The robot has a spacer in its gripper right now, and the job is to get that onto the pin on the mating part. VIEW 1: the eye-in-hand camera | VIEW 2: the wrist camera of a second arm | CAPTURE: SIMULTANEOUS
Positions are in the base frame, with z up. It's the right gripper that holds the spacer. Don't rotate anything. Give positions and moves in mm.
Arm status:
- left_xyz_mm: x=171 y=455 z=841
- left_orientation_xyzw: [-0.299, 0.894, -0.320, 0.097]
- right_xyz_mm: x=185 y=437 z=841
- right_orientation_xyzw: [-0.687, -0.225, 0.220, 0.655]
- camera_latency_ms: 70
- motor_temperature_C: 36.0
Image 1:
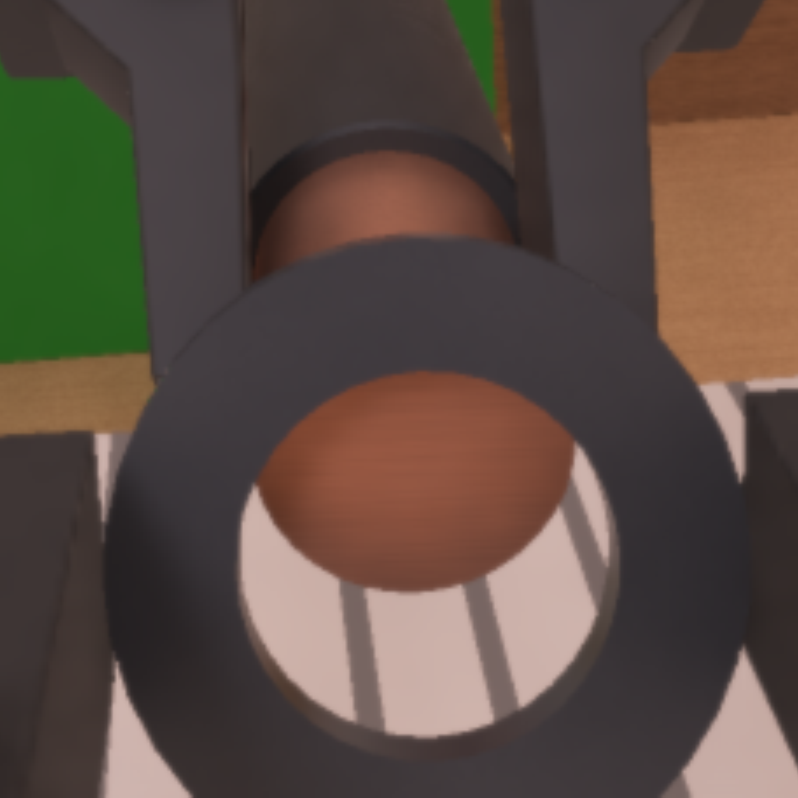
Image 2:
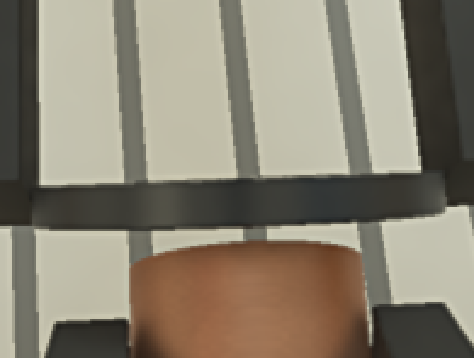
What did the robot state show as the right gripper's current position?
x=185 y=437 z=841
